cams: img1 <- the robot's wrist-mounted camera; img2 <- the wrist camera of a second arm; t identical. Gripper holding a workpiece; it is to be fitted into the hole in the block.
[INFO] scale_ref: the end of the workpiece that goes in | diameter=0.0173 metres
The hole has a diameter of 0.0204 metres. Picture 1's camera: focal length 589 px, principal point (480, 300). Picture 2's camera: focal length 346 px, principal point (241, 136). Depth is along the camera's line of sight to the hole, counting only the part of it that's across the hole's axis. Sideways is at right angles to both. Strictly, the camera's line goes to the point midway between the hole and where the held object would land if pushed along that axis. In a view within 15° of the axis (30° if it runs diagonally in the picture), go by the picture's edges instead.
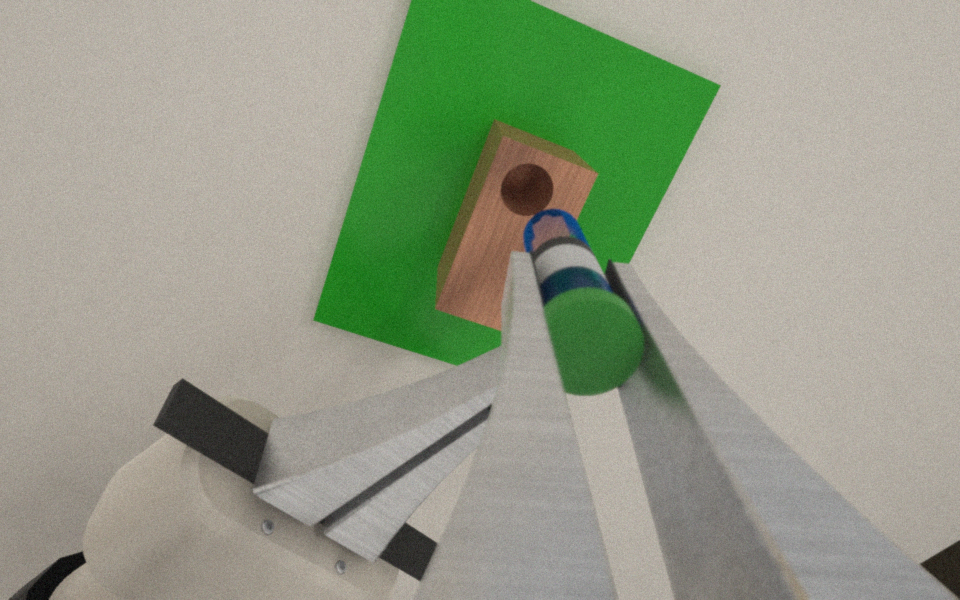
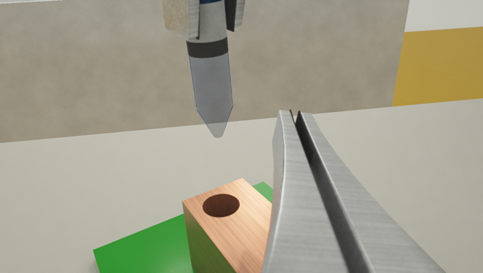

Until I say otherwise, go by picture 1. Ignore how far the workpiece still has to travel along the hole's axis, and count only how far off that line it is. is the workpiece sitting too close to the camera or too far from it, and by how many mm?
too far from the camera, 1 mm
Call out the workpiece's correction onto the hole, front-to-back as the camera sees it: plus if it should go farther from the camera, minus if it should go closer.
-1 mm
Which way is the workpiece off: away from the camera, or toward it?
away
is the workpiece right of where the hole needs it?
yes
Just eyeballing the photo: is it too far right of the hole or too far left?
It's too far right.
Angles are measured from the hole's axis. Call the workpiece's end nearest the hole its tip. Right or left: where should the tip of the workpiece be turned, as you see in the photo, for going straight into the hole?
left
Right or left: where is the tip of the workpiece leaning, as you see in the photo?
right
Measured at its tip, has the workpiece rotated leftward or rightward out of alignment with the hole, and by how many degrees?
Rightward, 3°
